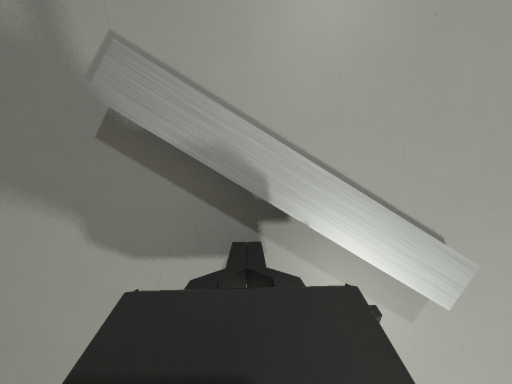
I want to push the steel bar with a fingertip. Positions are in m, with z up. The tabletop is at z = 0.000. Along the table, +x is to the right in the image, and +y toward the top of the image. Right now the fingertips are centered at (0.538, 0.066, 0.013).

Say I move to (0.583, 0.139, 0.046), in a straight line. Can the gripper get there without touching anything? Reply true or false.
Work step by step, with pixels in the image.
Path of the gripper's tip: (247, 251) to (333, 135)
Height above the table: 0.013 m to 0.046 m
Nothing is in the way.
Answer: true

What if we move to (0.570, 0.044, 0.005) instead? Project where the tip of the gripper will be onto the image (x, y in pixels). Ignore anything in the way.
(289, 276)

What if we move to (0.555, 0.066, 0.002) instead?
(269, 245)
